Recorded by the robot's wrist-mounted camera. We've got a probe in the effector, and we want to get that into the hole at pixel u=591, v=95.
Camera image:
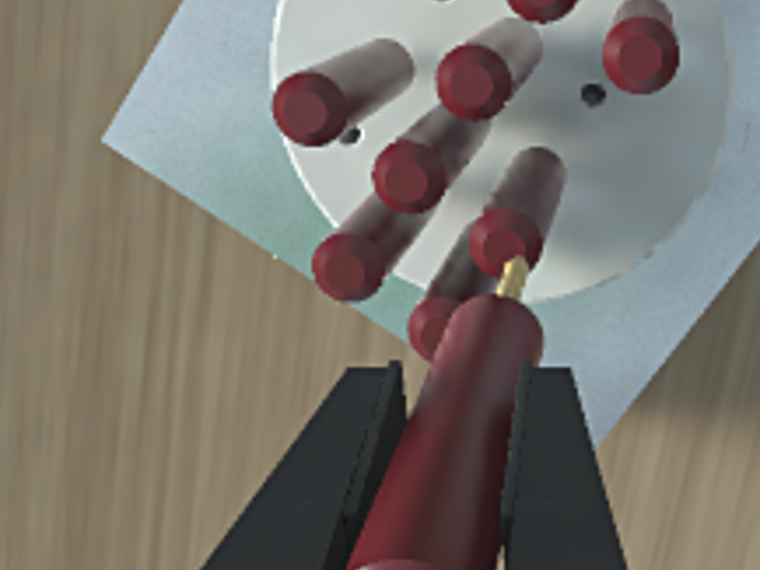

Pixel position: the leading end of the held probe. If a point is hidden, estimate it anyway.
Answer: (520, 257)
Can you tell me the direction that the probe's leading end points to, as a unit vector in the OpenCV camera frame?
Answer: [0.03, -0.37, 0.93]
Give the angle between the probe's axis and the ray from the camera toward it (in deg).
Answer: 21°
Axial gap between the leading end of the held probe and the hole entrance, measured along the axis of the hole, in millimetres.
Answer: Unclear when looking along the axis: about 60 to 80 mm. A look from the side would help.
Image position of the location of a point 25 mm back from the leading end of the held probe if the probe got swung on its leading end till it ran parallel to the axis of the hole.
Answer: (490, 334)
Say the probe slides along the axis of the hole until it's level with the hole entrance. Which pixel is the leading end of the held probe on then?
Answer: (563, 149)
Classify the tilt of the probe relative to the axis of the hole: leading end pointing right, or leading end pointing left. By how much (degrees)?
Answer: 0°
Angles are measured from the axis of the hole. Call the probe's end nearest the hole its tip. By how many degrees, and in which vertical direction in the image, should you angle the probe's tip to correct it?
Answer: 5° down
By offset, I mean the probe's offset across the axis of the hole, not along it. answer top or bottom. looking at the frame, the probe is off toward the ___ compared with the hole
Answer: bottom
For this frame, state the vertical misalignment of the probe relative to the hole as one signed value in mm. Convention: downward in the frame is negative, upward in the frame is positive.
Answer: -8.7 mm
